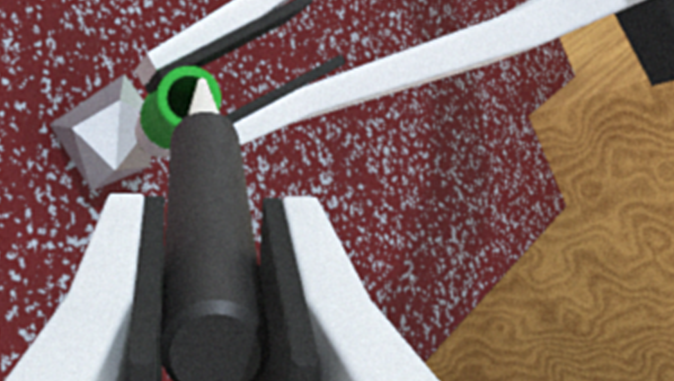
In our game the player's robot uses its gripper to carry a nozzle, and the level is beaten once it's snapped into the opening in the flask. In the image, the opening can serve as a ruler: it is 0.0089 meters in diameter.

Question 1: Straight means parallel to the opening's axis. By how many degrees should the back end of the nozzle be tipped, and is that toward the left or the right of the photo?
4°, toward the right.
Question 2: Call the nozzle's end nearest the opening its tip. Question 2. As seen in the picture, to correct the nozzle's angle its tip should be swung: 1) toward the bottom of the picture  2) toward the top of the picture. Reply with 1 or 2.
1
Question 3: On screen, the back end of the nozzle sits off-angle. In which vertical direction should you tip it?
Up
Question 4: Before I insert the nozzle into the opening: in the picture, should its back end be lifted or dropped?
Lifted
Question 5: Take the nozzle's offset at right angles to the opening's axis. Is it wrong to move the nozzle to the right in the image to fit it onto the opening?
Yes
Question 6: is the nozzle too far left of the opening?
no
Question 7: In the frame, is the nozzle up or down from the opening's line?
It's up from the line in the frame.
